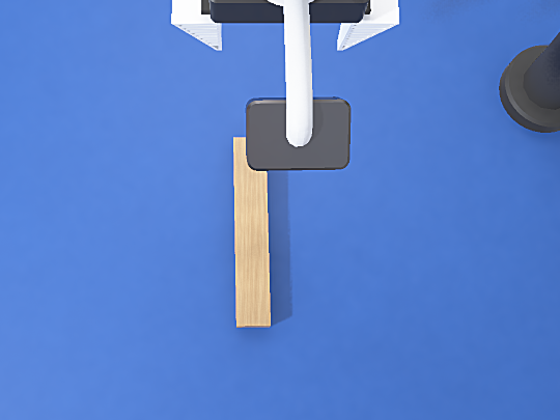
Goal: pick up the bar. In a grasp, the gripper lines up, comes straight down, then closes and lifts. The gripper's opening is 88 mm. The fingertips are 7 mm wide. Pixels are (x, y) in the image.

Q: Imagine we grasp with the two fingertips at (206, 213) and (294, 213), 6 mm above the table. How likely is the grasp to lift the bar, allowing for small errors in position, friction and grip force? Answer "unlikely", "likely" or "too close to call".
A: likely
